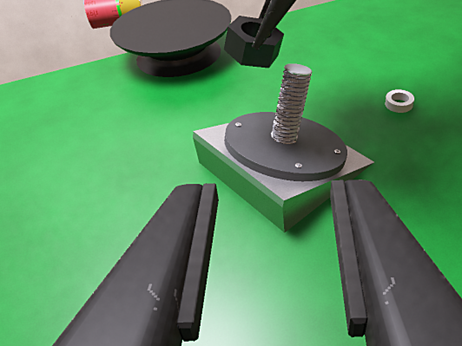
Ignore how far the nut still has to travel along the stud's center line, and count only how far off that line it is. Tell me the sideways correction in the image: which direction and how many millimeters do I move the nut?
Right, 32.8 mm
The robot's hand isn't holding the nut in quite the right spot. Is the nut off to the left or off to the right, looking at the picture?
It's off to the left.
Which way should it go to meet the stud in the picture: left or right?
Right
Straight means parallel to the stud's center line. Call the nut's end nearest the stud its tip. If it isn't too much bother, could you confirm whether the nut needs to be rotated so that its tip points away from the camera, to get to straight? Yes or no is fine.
No
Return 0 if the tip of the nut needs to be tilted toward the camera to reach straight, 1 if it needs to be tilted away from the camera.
0
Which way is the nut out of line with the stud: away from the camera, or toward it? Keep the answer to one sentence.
It is out of line toward the camera.
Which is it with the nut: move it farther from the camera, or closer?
Move it farther from the camera, 3.5 mm.
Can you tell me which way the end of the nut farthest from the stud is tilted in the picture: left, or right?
Right
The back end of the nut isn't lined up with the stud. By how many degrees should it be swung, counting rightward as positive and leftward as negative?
-5°
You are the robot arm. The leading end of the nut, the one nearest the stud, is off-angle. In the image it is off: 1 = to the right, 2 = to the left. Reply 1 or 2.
2
